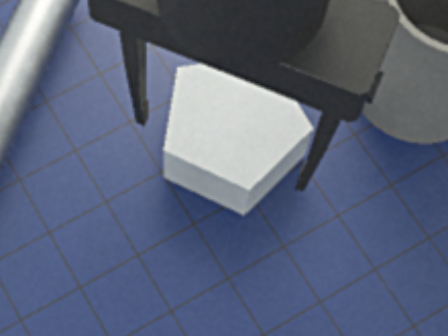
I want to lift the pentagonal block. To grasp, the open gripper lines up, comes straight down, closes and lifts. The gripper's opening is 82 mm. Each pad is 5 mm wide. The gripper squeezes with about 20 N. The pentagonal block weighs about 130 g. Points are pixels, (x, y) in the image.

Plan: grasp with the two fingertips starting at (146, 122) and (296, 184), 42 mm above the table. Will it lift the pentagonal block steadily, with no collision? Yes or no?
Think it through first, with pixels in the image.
Way in: clear.
Between the pads: nothing. They close 5 mm short of it.
Answer: No
